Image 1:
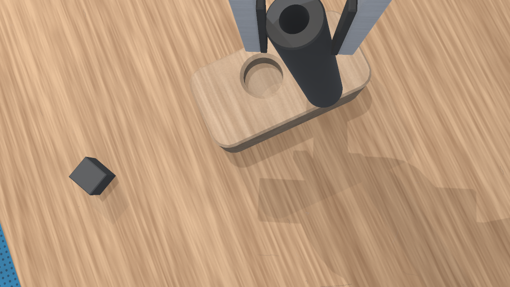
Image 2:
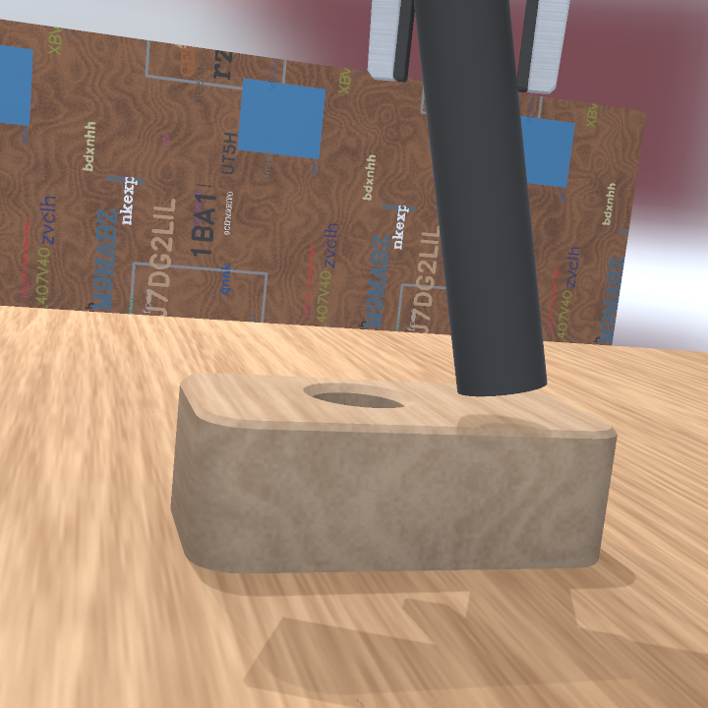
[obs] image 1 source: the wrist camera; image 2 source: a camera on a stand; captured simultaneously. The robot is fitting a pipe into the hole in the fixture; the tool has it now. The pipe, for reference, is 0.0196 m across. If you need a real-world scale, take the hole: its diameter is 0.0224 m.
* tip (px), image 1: (323, 89)
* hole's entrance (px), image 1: (263, 75)
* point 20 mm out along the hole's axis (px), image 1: (261, 64)
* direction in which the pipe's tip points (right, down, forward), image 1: [0.28, 0.12, 0.95]
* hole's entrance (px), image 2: (359, 394)
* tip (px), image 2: (502, 387)
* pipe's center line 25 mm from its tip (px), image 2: (490, 273)
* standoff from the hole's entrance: 8 mm
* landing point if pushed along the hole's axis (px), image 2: (497, 422)
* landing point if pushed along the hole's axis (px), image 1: (321, 93)

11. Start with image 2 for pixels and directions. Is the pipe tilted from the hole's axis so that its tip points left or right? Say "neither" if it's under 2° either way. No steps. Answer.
right

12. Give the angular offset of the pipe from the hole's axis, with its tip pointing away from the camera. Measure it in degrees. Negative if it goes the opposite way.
-1

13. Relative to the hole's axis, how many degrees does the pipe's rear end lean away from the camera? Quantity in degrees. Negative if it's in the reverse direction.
1

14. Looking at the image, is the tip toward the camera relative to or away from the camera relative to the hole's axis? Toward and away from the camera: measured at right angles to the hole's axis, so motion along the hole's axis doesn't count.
toward

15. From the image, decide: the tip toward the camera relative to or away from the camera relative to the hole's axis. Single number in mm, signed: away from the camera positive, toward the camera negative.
-12

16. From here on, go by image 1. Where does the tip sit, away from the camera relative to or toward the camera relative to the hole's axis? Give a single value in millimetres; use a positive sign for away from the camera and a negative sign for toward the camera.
-5

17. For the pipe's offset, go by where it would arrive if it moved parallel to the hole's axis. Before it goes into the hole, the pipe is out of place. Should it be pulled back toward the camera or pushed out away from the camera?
Pushed out
